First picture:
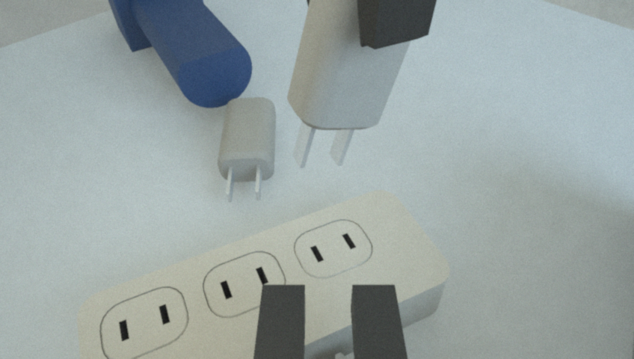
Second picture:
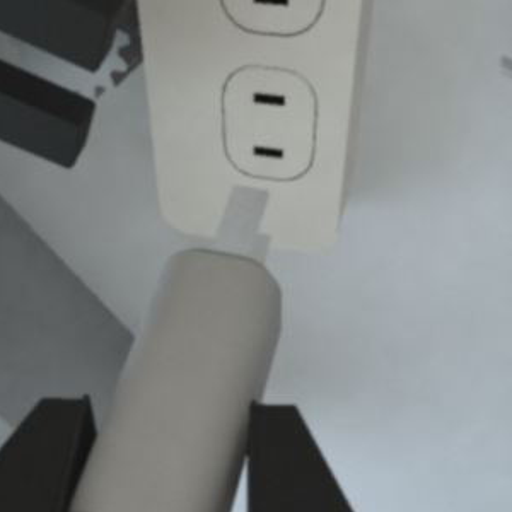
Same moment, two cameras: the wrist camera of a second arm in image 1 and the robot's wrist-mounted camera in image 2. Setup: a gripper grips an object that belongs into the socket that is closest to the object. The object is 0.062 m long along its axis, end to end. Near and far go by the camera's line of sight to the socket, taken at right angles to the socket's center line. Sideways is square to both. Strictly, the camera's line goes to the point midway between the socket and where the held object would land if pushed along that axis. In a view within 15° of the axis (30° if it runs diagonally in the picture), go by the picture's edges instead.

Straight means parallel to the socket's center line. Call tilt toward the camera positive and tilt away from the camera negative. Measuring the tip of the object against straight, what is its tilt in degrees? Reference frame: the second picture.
+16°

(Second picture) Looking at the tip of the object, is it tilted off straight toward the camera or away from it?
Toward

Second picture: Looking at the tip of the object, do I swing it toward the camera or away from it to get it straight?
Away

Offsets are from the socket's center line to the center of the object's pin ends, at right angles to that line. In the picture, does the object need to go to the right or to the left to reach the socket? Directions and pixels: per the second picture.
It needs to go to the left.

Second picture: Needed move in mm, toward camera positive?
-4.6 mm

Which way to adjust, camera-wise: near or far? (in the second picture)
Far.

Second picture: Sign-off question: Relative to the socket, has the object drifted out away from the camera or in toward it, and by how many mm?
In toward the camera, 4.6 mm
